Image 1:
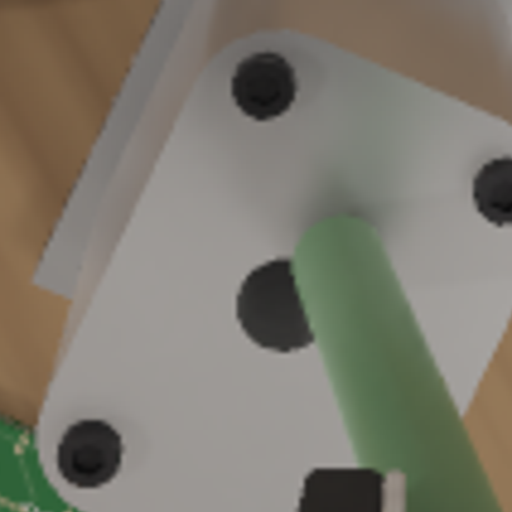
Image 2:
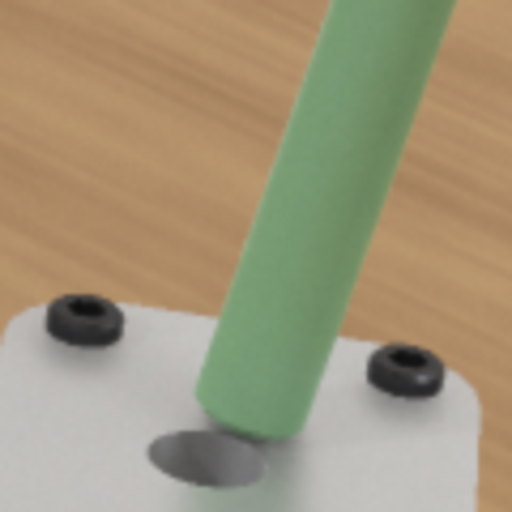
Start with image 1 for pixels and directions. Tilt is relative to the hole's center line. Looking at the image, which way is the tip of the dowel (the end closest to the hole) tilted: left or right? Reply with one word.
left

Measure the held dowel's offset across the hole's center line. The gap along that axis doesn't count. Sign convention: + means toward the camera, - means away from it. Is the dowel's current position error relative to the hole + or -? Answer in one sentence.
The error is +.

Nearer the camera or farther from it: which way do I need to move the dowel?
Farther from it.

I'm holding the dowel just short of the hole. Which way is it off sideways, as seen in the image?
Right.

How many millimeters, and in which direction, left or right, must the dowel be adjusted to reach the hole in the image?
5 mm, left

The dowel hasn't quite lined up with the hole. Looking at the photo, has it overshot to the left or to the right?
It has overshot to the right.
